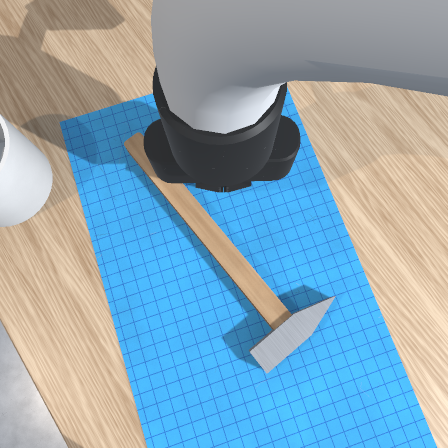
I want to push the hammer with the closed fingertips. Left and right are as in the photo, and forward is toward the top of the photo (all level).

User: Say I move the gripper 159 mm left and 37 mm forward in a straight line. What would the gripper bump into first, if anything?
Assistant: The hammer
